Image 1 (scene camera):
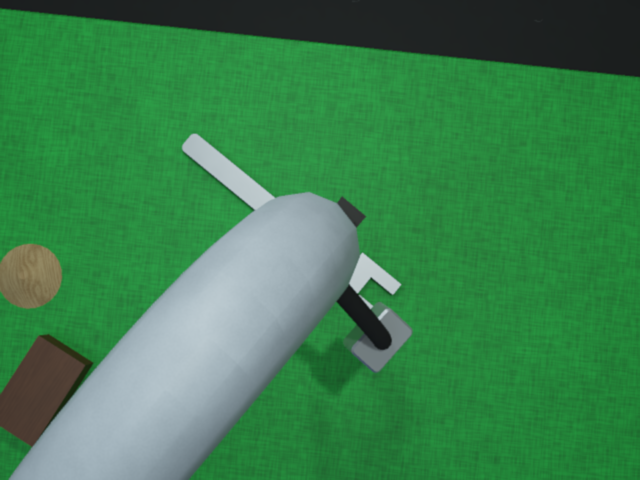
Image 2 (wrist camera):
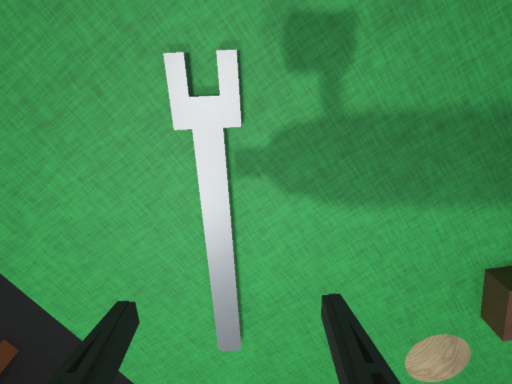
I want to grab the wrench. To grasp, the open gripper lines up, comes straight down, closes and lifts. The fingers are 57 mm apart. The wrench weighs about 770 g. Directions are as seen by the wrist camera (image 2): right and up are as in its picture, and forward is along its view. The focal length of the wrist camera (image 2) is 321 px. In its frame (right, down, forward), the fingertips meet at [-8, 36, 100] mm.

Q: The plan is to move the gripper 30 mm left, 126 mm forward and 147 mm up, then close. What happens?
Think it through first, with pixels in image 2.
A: Open fingertips: [161, 35] and [242, 32]
Their height above the table: 6 mm
Way in: clear.
Between the pads: nothing. They close 7 mm to the side of it.
Answer: The fingers miss it, and close on air.
